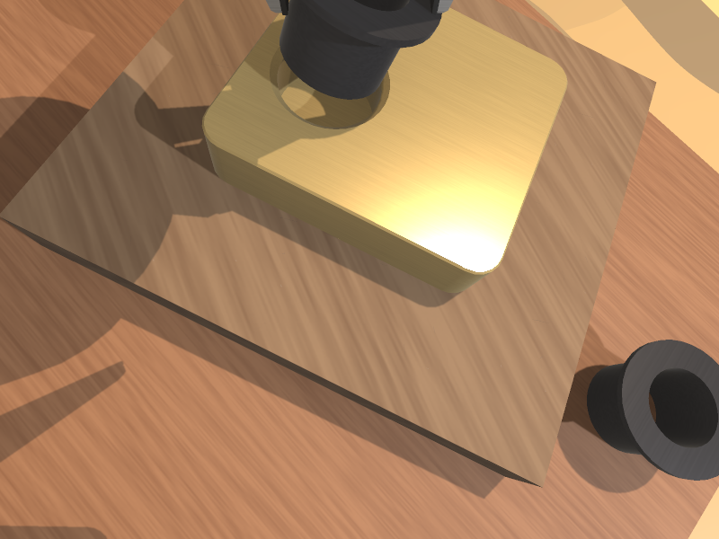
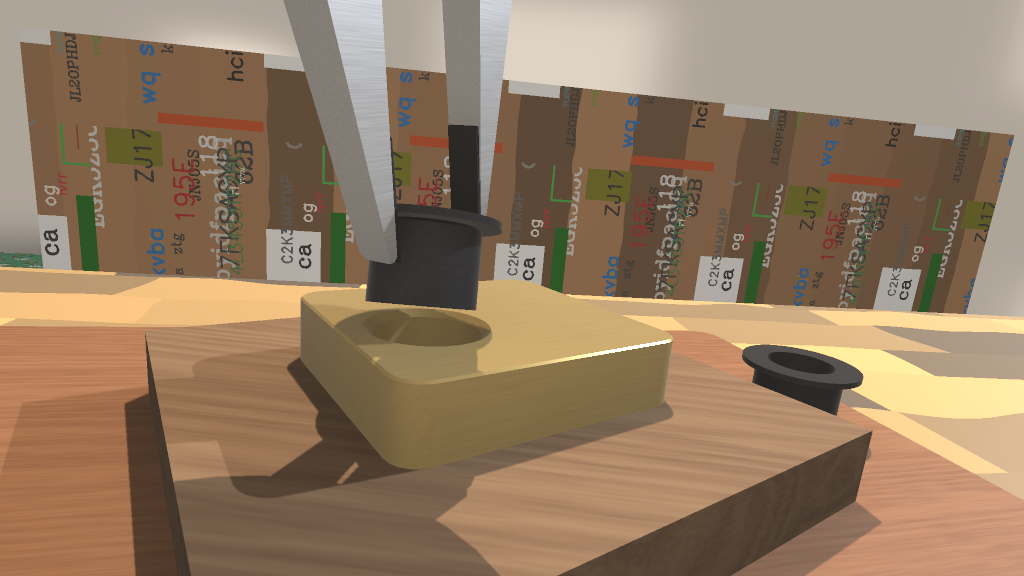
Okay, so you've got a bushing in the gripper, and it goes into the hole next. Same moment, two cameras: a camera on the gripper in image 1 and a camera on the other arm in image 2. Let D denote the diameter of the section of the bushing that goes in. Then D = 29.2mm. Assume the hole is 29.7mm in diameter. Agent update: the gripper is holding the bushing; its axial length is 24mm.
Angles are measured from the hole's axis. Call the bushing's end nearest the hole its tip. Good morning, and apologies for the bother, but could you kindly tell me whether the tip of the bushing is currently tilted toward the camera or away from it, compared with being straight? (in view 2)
Toward

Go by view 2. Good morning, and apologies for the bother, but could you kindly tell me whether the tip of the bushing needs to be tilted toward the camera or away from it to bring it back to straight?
Away

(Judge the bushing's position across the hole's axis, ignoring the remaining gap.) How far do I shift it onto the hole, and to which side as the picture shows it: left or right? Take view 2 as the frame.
2 mm to the right

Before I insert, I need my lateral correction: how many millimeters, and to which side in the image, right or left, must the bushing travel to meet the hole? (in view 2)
2 mm, right

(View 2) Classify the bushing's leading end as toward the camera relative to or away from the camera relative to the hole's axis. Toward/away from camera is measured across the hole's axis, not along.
away

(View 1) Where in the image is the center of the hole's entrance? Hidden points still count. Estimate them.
[331, 77]

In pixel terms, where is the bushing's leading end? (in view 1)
[332, 56]

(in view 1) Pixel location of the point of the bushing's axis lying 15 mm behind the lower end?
[353, 7]

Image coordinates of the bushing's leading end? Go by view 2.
[421, 305]

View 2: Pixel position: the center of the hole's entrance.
[428, 325]

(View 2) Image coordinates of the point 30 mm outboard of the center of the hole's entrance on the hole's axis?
[434, 212]

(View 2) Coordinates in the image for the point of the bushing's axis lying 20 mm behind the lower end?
[428, 231]

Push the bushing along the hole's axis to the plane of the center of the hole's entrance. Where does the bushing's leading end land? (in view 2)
[420, 323]

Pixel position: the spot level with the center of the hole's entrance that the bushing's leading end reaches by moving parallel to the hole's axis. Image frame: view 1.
[331, 69]
